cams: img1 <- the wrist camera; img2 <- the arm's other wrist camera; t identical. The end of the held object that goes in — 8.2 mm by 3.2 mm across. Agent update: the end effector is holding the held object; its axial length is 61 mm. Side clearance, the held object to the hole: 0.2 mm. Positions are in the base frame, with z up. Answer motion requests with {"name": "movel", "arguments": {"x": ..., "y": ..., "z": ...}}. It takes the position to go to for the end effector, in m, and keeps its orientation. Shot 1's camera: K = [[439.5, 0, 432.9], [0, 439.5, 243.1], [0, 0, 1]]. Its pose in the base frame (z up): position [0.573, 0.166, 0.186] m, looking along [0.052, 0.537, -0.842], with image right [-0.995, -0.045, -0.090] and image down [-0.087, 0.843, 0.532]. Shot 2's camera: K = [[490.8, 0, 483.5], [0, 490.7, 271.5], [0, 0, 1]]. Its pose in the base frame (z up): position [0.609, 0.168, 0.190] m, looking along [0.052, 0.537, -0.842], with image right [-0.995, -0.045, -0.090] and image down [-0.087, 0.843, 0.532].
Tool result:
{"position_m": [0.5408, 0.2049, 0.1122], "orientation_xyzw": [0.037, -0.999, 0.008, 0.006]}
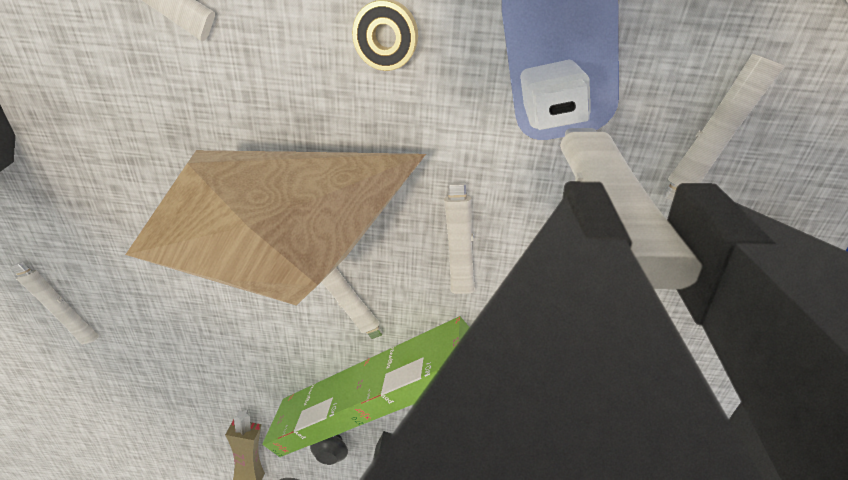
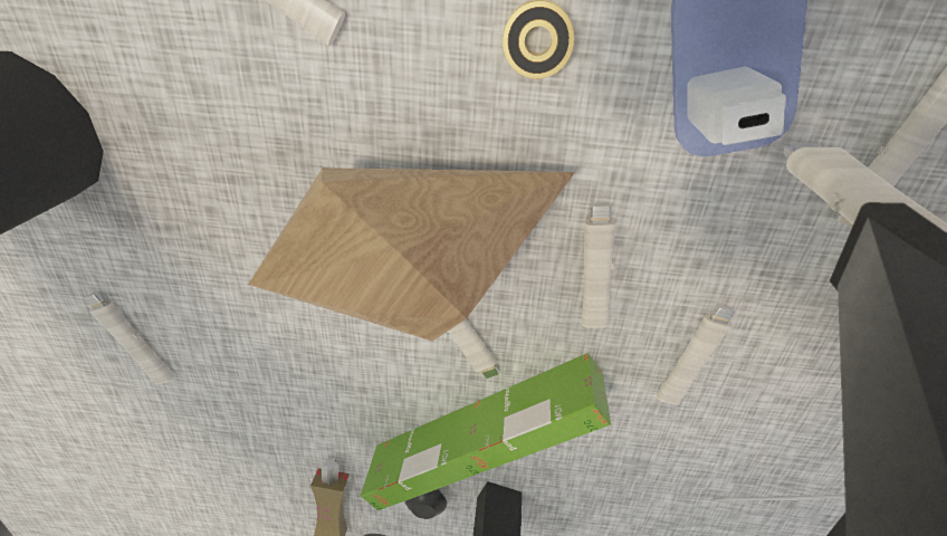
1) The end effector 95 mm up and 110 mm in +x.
{"name": "movel", "arguments": {"x": 0.6508, "y": 0.2049, "z": 0.2072}}
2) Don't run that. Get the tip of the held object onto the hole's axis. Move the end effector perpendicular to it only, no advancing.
{"name": "movel", "arguments": {"x": 0.5407, "y": 0.2062, "z": 0.1122}}
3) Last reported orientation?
[0.037, -0.999, 0.008, 0.006]
